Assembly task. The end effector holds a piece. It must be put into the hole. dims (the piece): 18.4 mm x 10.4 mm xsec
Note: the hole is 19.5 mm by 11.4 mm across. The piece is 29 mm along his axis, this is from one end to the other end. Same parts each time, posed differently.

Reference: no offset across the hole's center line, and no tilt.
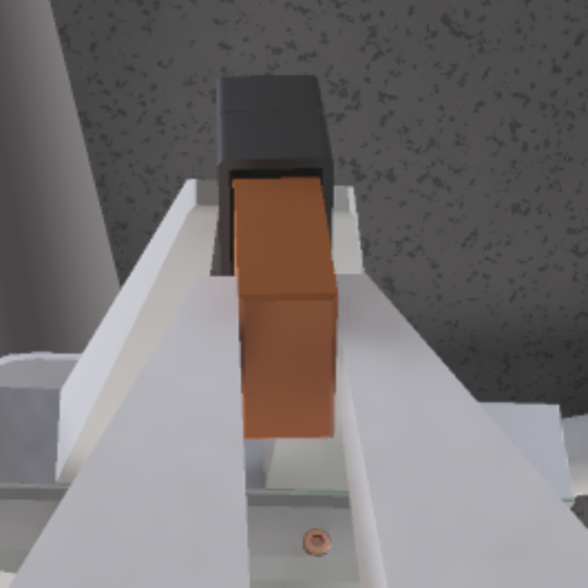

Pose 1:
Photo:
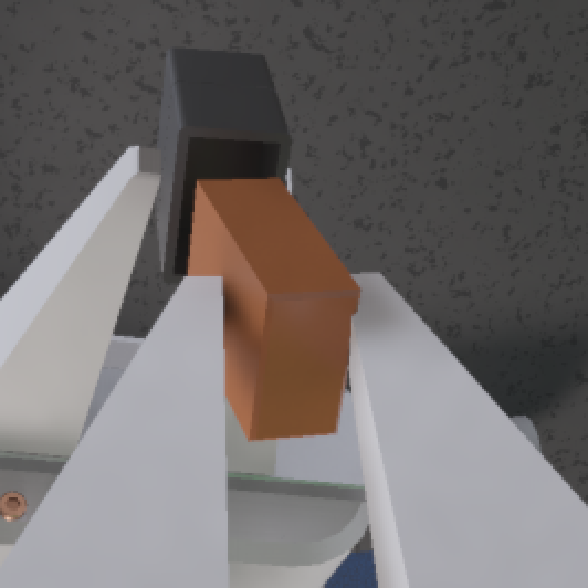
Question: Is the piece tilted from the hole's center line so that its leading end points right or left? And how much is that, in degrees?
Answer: 11° left

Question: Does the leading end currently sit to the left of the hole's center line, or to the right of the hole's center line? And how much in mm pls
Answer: 0.4 mm left

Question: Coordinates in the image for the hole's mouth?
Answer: (225, 210)

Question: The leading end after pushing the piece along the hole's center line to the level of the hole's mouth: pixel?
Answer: (225, 224)

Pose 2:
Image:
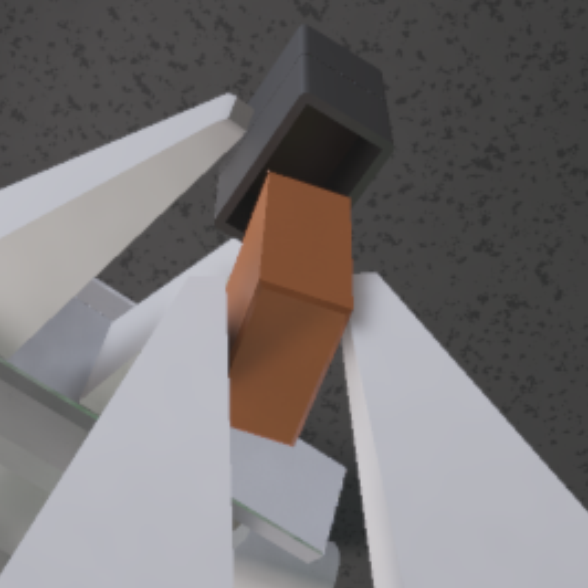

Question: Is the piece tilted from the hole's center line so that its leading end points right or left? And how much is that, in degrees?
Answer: 1° right

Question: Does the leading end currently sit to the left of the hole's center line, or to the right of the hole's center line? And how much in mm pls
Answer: 2.3 mm left

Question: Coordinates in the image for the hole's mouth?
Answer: (302, 186)

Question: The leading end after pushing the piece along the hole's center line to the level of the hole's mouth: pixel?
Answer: (284, 215)
